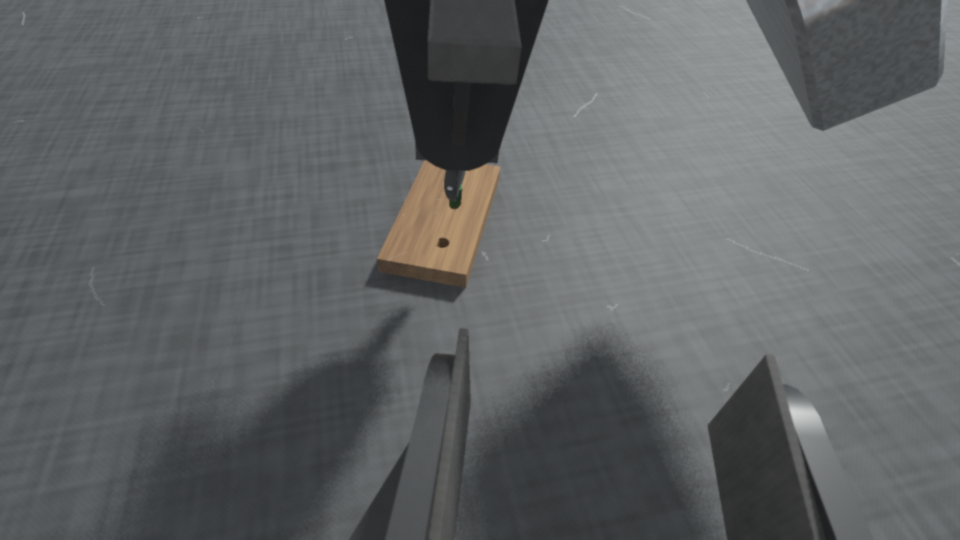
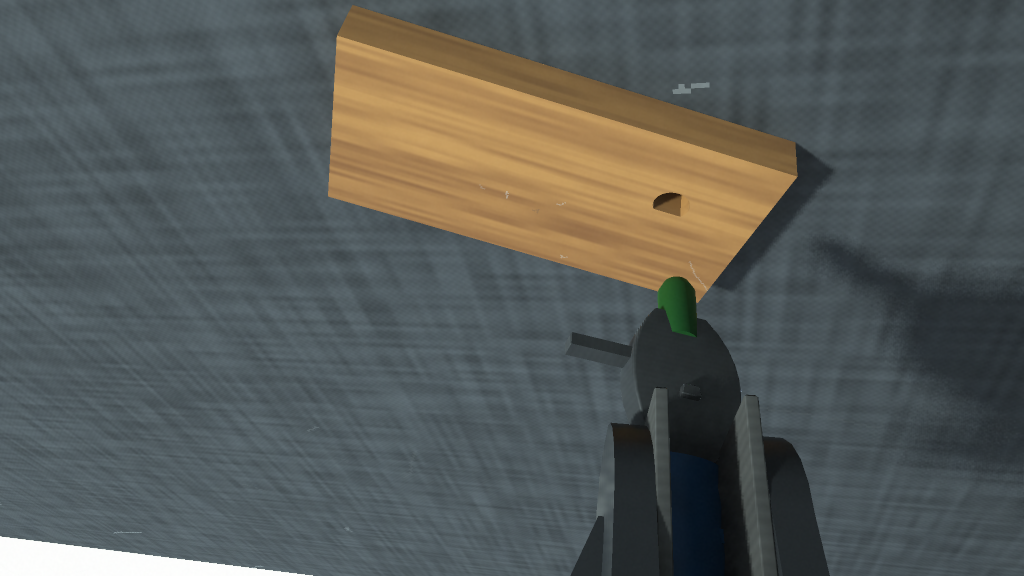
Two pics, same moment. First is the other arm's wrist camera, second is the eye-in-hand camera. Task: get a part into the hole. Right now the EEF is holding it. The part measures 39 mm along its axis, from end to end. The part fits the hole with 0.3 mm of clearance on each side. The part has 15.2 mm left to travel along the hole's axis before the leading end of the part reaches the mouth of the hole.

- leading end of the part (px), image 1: (454, 206)
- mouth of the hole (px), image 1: (442, 242)
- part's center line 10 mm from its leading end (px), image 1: (455, 179)
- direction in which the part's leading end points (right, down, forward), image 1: [-0.07, 0.63, 0.77]
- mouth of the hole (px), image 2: (671, 205)
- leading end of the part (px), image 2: (676, 284)
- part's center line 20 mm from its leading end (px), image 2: (682, 450)
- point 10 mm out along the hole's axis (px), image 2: (667, 267)
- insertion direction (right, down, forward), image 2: [0.17, -0.79, 0.59]
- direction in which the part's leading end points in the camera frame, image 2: [0.10, -0.77, 0.62]
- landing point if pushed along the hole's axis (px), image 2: (681, 185)
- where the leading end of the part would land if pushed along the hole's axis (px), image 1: (454, 244)
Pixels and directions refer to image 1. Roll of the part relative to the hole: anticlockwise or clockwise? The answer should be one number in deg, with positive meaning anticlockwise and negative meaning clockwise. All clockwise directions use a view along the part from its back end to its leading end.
-1
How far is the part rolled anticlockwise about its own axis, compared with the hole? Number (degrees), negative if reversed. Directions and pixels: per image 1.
-1
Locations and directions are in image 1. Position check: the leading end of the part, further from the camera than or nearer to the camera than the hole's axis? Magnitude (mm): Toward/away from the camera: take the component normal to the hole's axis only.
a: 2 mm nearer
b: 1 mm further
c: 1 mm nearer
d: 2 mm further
c
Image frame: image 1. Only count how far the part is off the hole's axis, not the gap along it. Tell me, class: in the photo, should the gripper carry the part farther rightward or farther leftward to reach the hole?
It should carry it farther leftward.
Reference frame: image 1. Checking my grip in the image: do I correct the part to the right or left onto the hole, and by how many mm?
Left, 4 mm
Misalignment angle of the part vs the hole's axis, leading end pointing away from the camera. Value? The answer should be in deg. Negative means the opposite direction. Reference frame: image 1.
4
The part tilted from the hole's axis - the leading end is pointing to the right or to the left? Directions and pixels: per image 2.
left
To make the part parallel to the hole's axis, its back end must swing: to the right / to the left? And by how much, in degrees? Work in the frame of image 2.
4° left
